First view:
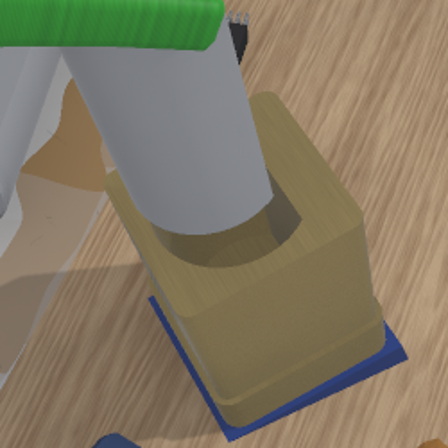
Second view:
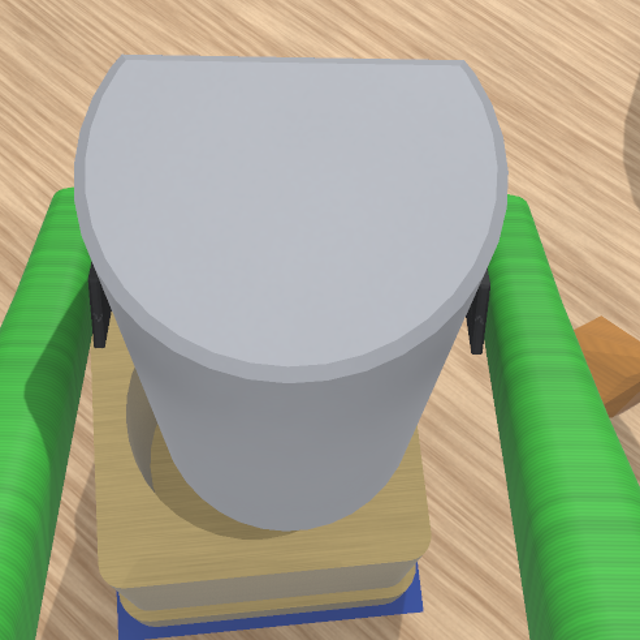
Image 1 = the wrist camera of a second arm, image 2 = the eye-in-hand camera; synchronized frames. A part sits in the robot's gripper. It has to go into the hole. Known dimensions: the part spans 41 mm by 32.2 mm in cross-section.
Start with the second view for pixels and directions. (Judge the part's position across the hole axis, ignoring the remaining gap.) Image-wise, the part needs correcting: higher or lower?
Higher
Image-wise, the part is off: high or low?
Low
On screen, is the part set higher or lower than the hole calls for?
lower
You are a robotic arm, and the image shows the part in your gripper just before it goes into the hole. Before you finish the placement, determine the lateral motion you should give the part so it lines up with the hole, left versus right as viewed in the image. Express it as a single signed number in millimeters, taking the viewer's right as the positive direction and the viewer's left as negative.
-5.8 mm
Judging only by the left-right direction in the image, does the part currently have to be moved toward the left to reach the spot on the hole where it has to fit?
Yes
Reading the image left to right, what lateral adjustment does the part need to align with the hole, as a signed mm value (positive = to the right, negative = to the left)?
-5.8 mm
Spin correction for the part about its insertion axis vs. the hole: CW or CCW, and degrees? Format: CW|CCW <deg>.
CCW 6
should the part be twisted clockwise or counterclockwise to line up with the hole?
counterclockwise
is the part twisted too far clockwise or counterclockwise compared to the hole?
clockwise
